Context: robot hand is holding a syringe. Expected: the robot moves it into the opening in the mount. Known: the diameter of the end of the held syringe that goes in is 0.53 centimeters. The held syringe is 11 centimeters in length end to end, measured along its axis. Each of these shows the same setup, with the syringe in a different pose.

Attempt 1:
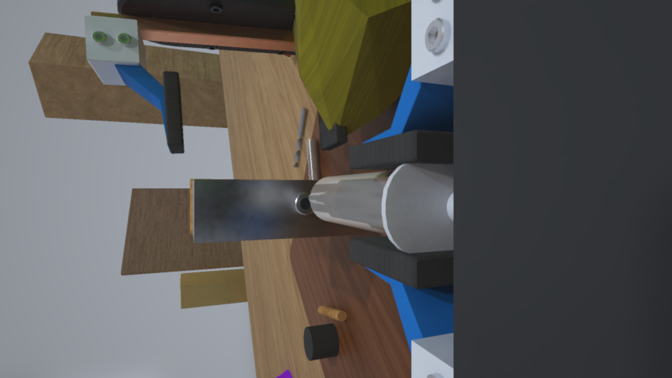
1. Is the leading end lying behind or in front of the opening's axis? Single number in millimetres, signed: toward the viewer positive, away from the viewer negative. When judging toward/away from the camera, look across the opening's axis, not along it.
0.0
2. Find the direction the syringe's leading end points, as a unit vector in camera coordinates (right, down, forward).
[-0.37, 0.00, 0.93]
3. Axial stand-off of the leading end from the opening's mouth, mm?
9.4 mm

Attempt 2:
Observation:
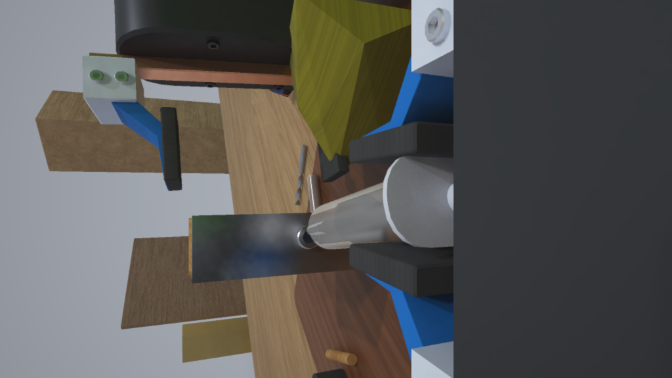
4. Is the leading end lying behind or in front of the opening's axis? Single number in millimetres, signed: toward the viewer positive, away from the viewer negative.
-0.1
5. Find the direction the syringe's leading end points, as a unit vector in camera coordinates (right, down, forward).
[-0.38, 0.17, 0.91]
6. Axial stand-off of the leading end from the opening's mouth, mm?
3.3 mm
